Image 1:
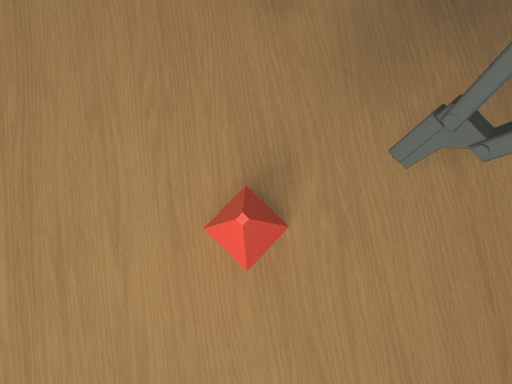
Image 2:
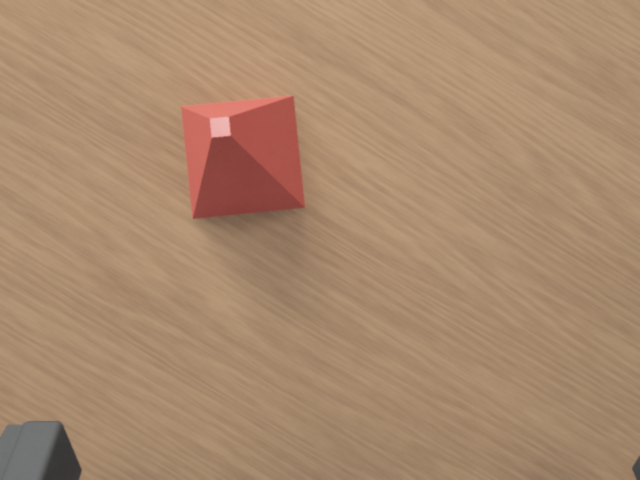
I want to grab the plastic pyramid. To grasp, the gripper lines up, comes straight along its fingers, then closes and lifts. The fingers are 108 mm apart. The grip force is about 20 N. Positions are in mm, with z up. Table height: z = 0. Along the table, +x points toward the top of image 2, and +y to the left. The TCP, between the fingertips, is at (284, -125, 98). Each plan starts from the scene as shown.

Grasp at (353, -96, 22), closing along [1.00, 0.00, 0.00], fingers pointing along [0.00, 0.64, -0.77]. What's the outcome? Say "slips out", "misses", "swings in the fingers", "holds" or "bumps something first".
holds

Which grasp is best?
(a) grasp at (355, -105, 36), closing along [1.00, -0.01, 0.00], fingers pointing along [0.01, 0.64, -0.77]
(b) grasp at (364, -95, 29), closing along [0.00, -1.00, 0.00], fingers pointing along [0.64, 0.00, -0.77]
(b)

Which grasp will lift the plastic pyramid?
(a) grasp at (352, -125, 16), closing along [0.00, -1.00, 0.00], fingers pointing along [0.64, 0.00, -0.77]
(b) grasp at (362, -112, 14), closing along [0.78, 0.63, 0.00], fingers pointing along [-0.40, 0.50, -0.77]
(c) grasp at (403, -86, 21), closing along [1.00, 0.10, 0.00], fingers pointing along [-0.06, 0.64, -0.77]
(a)
